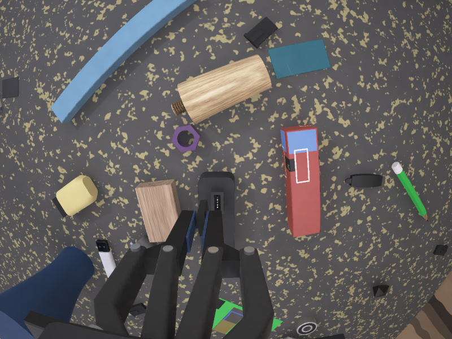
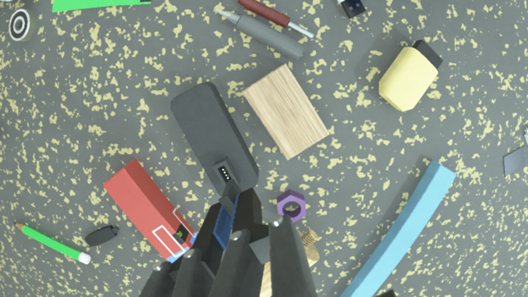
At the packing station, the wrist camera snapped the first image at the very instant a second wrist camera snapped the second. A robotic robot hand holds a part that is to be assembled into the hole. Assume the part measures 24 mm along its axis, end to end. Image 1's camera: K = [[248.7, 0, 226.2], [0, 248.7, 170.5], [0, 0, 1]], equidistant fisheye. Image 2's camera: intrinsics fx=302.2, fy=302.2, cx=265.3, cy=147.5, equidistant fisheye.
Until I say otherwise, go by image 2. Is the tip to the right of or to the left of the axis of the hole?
Right
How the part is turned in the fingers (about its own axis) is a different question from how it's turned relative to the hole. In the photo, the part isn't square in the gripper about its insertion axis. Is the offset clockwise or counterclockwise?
Counterclockwise
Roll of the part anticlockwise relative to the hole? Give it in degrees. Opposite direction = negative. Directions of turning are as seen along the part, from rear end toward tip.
+7
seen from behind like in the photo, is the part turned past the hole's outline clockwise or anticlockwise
anticlockwise
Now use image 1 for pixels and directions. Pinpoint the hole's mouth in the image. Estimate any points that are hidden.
(217, 203)
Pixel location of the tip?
(205, 208)
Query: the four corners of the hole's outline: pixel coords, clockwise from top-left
(213, 194), (220, 194), (220, 211), (214, 211)
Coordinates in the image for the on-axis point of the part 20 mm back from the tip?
(202, 222)
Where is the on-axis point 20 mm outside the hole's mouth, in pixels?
(216, 215)
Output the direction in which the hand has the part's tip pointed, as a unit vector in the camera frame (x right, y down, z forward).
[0.01, -0.27, 0.96]
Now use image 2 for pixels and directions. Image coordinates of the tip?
(236, 189)
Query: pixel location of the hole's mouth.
(225, 176)
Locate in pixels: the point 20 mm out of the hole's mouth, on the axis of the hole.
(221, 189)
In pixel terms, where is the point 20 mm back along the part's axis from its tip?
(232, 206)
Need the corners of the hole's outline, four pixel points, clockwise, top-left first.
(217, 168), (224, 165), (234, 183), (227, 186)
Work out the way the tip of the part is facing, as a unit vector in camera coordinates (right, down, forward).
[0.01, -0.27, 0.96]
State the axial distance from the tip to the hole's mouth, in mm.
18.6 mm
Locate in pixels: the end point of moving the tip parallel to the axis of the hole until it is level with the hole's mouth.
(239, 177)
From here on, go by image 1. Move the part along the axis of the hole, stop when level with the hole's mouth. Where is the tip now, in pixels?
(207, 197)
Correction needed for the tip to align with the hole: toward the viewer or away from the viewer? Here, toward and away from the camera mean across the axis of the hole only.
Away
